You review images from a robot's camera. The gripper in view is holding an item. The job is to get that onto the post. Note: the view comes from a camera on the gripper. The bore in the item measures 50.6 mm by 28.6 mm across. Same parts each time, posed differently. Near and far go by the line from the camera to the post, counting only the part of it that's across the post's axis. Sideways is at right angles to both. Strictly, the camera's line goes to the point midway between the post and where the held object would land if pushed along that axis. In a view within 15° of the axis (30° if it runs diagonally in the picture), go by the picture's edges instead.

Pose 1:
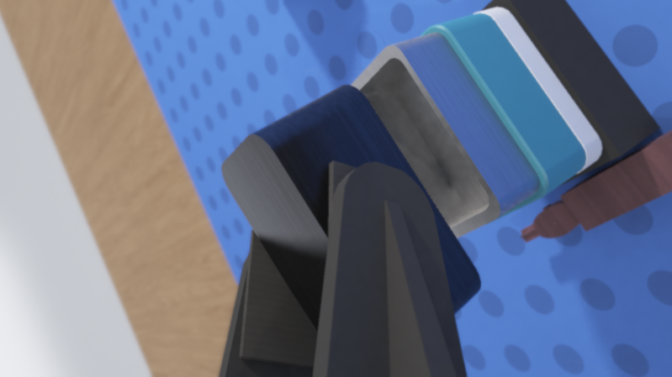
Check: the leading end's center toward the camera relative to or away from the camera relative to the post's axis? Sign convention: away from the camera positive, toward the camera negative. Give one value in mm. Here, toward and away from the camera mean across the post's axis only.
-1
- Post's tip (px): [414, 147]
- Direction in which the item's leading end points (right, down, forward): [0.74, -0.43, 0.51]

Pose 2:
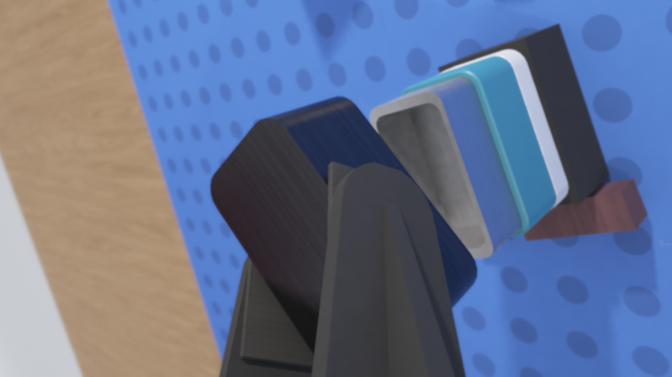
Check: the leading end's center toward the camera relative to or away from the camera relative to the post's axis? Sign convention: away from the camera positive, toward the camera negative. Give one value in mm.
-8
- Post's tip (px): [428, 180]
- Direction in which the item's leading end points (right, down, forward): [0.60, -0.23, 0.76]

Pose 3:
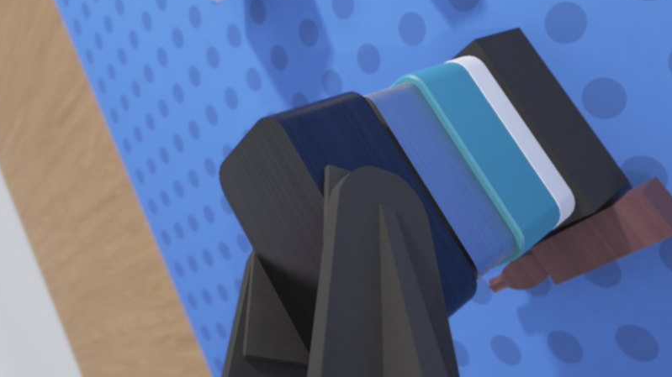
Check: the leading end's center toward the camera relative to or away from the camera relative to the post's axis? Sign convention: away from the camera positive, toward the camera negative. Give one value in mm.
0
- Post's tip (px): [386, 204]
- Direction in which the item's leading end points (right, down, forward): [0.71, -0.26, 0.66]

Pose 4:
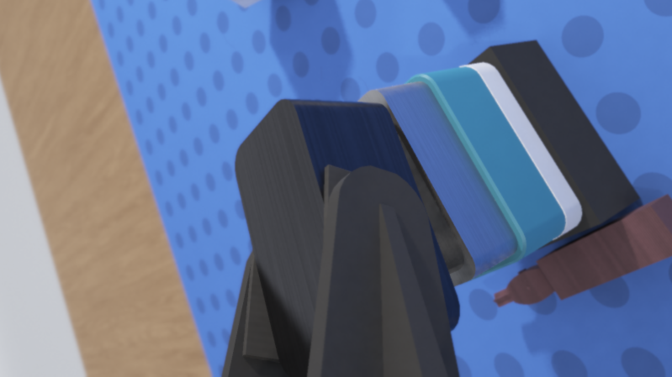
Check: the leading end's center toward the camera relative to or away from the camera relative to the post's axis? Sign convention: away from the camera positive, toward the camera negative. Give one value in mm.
-1
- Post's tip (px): [390, 198]
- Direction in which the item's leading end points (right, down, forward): [0.82, -0.01, 0.57]

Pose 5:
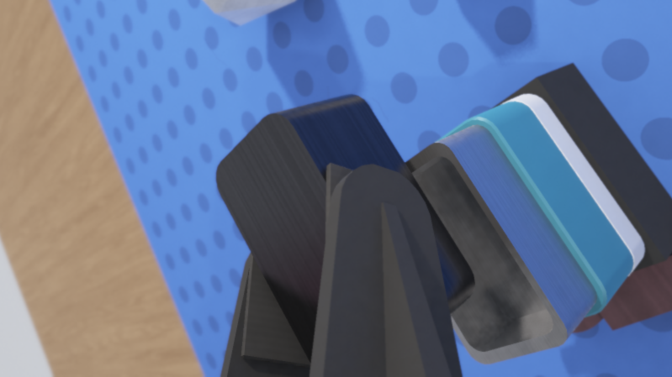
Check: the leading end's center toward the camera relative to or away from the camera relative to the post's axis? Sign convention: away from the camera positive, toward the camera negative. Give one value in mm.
9
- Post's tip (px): [460, 255]
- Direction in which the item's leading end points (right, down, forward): [0.65, -0.21, 0.73]

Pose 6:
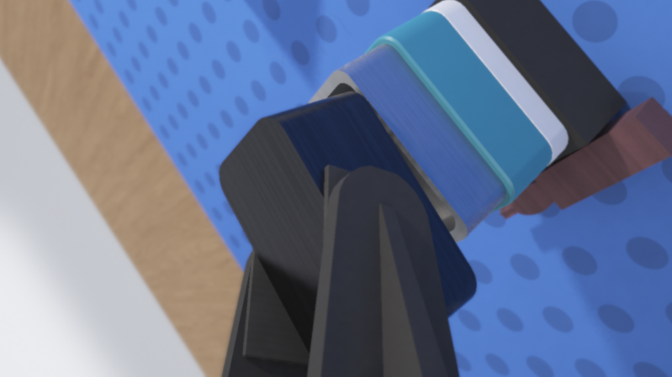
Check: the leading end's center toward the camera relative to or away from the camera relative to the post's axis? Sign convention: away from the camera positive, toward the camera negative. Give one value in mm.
-1
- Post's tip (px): [376, 169]
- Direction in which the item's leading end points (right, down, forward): [0.71, -0.26, 0.66]

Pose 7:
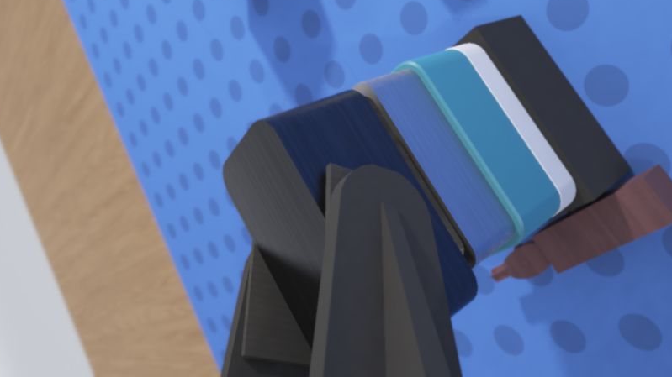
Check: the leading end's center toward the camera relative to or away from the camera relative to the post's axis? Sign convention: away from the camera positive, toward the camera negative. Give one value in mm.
0
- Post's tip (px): [385, 190]
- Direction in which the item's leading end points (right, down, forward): [0.76, -0.29, 0.58]

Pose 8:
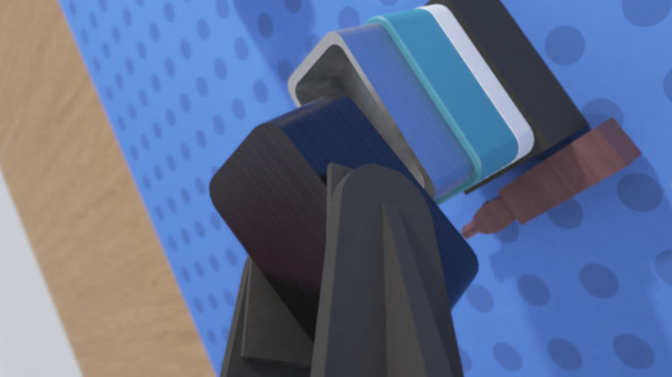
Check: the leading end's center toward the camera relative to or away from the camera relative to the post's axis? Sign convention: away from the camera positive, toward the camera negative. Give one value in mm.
-3
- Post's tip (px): [354, 134]
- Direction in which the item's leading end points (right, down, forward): [0.57, -0.30, 0.76]
